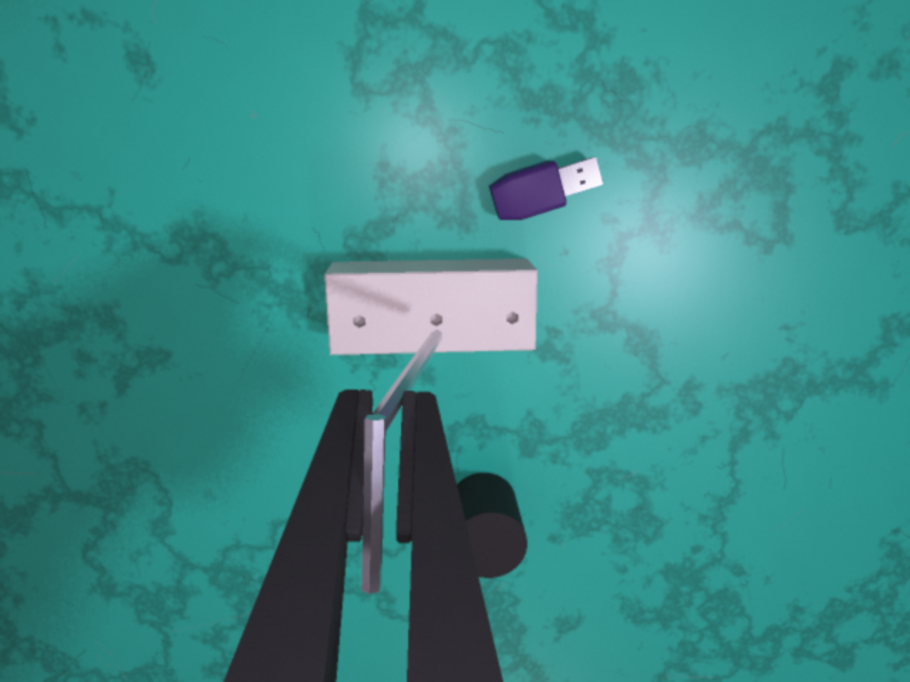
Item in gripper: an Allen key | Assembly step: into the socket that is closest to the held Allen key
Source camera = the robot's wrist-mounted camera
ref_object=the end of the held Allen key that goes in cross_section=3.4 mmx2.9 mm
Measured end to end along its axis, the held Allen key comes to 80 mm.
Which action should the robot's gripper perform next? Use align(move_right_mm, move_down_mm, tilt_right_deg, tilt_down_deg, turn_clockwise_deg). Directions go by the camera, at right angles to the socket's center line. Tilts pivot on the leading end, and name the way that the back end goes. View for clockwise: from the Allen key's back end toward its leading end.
align(0.3, 0.9, 8, 5, -3)
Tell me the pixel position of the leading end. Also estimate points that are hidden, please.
(437, 335)
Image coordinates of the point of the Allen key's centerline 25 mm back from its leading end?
(423, 355)
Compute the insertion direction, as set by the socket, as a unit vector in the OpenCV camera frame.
[-0.05, -0.28, 0.96]
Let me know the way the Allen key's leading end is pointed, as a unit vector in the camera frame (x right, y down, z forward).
[0.10, -0.19, 0.98]
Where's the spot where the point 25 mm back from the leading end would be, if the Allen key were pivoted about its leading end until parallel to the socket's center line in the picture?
(439, 365)
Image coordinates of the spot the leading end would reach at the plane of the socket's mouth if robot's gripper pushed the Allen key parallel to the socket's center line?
(435, 316)
